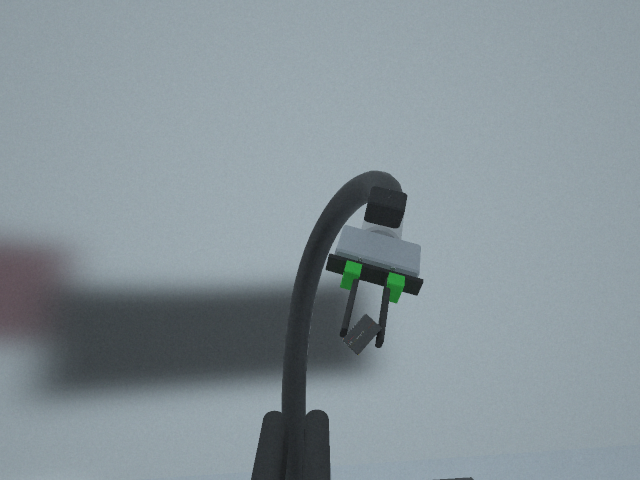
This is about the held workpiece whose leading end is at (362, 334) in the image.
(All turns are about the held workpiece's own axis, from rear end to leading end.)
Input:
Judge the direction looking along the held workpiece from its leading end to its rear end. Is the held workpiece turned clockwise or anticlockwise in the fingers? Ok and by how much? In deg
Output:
27° clockwise

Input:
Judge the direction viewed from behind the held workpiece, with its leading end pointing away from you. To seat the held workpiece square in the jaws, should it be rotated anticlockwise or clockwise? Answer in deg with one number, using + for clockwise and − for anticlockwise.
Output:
27

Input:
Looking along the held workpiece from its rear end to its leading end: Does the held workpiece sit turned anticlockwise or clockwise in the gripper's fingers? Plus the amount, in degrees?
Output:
27° anticlockwise
